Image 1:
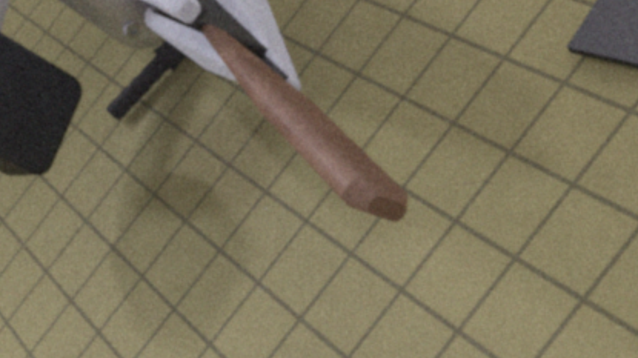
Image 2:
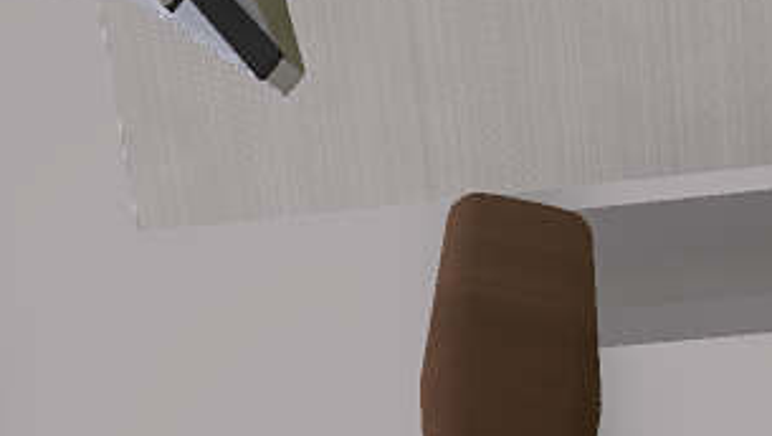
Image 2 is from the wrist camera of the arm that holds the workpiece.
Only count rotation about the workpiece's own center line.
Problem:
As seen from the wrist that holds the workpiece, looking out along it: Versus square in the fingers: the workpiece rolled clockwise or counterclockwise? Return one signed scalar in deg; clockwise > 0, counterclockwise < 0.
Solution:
13.6

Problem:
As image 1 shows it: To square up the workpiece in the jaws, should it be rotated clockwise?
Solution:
yes

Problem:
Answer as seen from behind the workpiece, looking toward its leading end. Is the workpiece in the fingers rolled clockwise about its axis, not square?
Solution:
yes

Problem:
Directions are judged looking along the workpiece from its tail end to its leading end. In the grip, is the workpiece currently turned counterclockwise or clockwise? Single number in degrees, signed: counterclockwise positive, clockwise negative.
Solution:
-13.6
